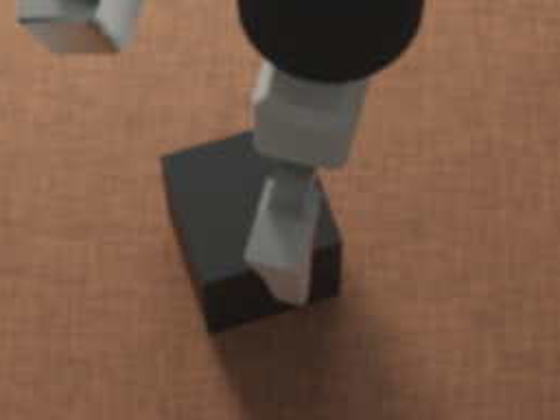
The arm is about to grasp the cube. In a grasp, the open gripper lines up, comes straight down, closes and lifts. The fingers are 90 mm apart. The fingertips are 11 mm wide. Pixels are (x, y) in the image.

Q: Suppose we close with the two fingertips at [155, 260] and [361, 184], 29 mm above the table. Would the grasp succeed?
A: Yes.
